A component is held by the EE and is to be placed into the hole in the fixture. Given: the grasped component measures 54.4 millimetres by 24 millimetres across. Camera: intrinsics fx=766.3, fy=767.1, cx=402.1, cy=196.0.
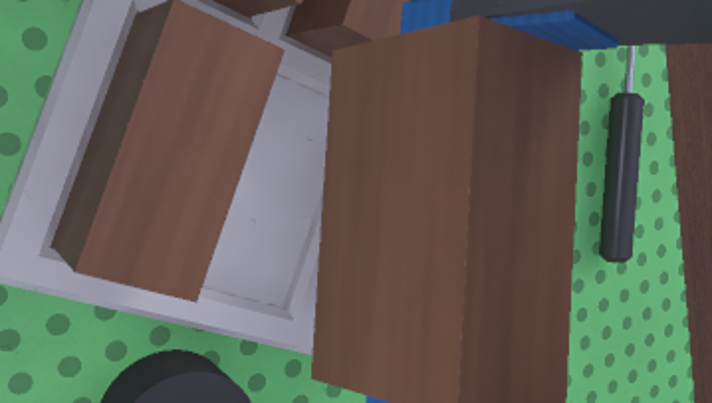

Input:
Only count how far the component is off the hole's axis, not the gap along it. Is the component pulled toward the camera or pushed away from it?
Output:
pulled
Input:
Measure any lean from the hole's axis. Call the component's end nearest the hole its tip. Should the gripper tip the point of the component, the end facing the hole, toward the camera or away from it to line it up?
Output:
Away from it
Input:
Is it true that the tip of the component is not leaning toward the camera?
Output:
No
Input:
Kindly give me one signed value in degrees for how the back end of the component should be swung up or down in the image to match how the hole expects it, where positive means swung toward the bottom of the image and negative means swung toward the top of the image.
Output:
+8.4°
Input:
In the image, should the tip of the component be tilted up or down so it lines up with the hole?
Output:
up
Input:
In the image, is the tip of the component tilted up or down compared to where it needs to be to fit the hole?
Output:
down
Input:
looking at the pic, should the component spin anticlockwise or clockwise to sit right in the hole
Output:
clockwise
